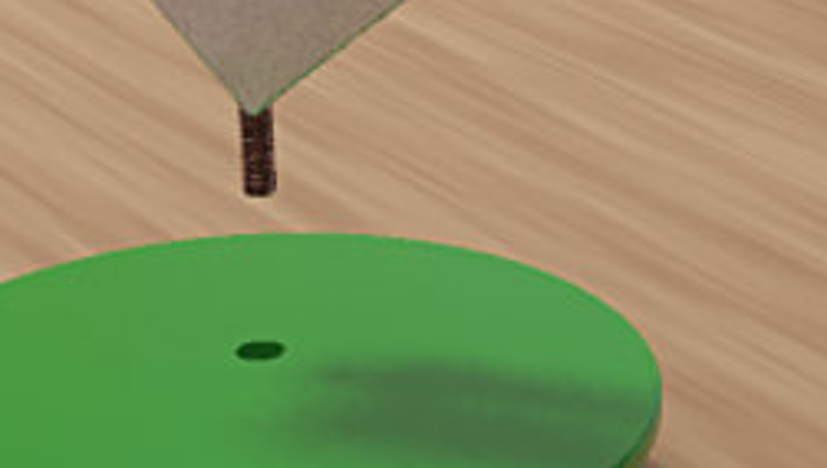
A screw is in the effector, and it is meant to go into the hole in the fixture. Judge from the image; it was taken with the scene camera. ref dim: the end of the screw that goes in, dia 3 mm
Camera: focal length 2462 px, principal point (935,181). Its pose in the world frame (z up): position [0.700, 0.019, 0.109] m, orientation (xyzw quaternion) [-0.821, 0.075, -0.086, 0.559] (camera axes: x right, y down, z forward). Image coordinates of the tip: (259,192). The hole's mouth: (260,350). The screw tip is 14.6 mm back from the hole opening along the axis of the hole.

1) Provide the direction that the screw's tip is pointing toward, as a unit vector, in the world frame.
[0.01, 0.01, -1.00]

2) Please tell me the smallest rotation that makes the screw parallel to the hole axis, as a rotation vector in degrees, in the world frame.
[0, 1, 0]

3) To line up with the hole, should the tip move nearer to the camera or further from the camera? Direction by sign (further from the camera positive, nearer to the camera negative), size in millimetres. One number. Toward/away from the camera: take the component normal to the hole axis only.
-0.3

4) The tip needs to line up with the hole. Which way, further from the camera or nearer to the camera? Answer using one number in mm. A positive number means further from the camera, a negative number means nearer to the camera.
-0.3

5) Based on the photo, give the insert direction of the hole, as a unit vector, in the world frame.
[0.00, 0.00, -1.00]
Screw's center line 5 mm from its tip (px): (256,137)
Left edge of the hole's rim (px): (234,352)
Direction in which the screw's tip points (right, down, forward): [-0.05, 0.93, 0.37]
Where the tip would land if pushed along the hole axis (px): (266,349)
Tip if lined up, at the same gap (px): (253,193)
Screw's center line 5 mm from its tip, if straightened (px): (257,136)
